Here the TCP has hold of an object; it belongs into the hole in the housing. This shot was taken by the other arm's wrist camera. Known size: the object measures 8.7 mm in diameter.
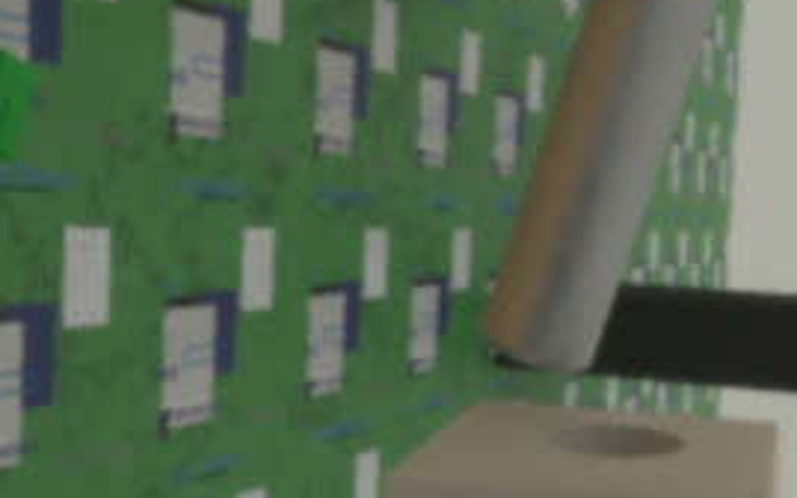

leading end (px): [530, 357]
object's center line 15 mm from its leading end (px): [596, 165]
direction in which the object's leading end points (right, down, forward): [-0.33, 0.94, 0.12]
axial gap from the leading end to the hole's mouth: 3.9 mm
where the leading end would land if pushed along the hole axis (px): [528, 408]
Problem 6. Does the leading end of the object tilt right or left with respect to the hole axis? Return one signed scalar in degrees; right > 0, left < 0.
-17
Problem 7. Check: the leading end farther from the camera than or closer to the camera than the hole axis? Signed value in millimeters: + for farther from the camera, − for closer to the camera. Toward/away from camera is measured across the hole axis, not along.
9.4
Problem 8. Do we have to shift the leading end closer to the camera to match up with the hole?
yes
